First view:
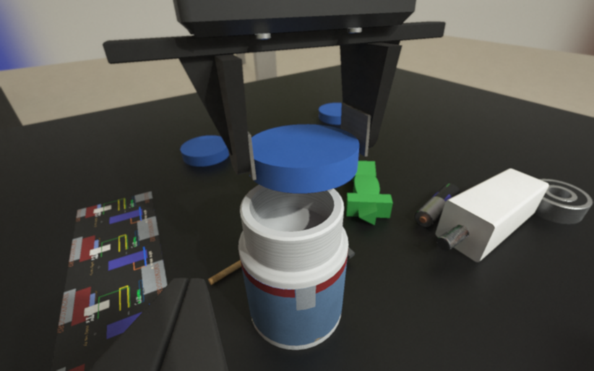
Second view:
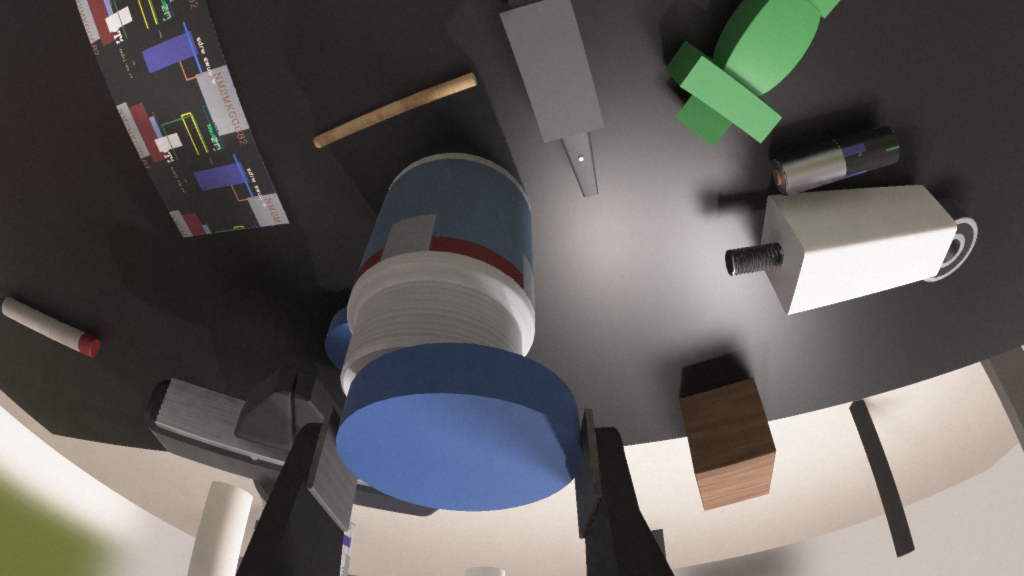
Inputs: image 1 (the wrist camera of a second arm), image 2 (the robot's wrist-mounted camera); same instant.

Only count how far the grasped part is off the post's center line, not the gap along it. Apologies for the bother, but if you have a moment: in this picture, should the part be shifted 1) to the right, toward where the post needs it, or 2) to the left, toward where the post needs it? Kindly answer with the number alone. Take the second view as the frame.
2
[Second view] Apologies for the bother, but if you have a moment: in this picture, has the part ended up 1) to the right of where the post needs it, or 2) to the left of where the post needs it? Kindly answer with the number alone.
1
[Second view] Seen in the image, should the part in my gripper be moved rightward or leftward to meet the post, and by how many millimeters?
Leftward, 7.8 mm
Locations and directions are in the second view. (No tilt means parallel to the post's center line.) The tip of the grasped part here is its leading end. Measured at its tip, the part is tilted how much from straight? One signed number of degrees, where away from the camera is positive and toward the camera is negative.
+5°
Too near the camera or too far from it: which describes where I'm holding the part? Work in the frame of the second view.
Too near the camera.
